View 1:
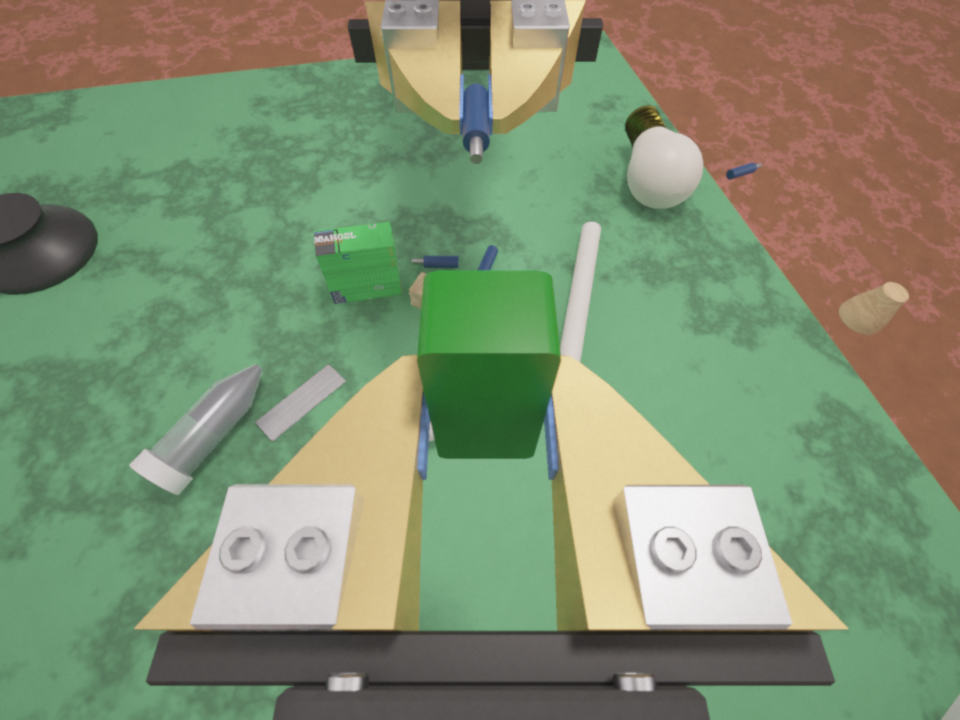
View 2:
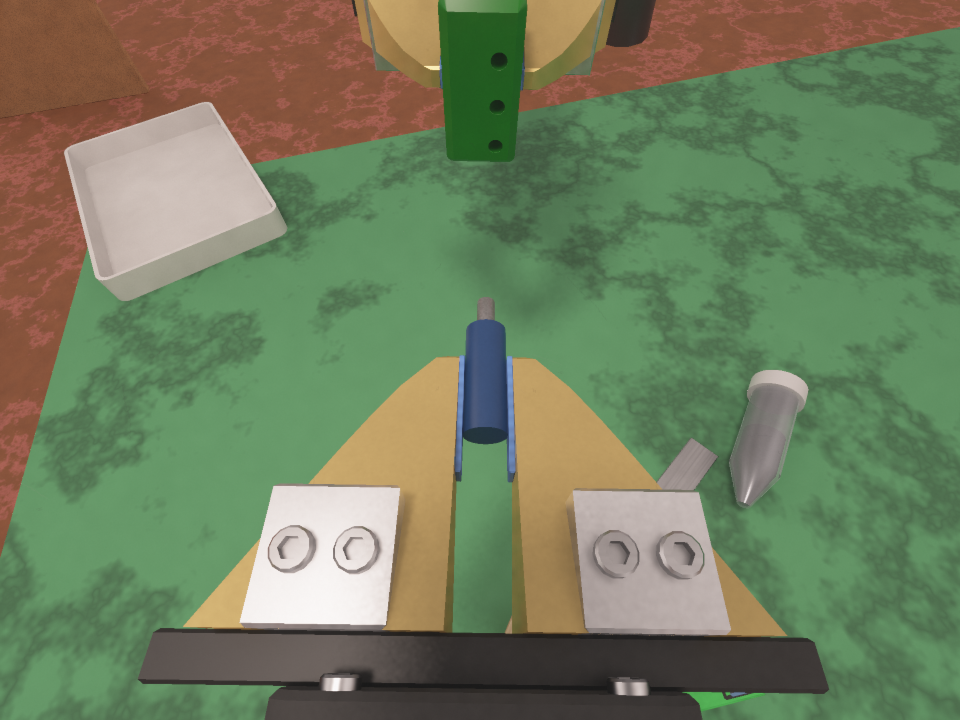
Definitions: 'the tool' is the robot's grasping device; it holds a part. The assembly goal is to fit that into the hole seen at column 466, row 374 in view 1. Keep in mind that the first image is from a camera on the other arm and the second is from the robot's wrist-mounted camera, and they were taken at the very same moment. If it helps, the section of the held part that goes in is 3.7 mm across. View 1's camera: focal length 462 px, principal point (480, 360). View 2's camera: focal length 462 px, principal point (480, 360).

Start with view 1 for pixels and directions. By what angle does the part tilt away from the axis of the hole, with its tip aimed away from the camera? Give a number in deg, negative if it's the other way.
2
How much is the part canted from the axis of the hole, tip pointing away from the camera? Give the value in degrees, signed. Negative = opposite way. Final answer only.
2
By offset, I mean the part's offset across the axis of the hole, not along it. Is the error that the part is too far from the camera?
No
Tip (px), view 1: (476, 158)
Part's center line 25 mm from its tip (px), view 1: (476, 105)
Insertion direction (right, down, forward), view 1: [0.00, 0.85, -0.52]
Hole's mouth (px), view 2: (495, 146)
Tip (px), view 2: (486, 302)
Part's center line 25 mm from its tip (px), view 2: (485, 411)
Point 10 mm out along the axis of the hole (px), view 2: (495, 169)
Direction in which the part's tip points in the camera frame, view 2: [0.01, -0.85, 0.53]
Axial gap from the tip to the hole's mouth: 64.5 mm
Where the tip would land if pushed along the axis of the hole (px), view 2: (489, 114)
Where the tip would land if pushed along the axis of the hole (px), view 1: (475, 351)
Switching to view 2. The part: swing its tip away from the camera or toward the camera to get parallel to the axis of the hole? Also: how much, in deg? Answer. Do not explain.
Toward, 2°
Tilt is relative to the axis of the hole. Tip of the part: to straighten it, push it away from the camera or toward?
Toward
